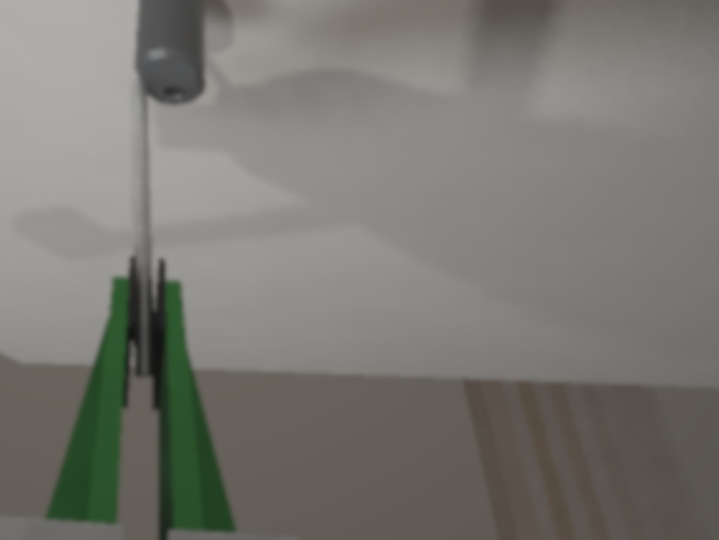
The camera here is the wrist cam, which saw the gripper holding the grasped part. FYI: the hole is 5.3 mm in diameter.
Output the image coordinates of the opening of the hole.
(174, 92)
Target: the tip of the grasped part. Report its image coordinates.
(139, 82)
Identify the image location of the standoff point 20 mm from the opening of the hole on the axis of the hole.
(173, 161)
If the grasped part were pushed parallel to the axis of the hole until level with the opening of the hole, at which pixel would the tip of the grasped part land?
(139, 81)
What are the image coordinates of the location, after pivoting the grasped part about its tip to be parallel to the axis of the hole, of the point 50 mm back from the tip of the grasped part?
(128, 280)
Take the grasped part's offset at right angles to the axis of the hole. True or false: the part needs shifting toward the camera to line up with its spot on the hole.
False
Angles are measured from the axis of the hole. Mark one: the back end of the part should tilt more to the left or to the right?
left
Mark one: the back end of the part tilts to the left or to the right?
right
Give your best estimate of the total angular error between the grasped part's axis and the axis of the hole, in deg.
3.7°
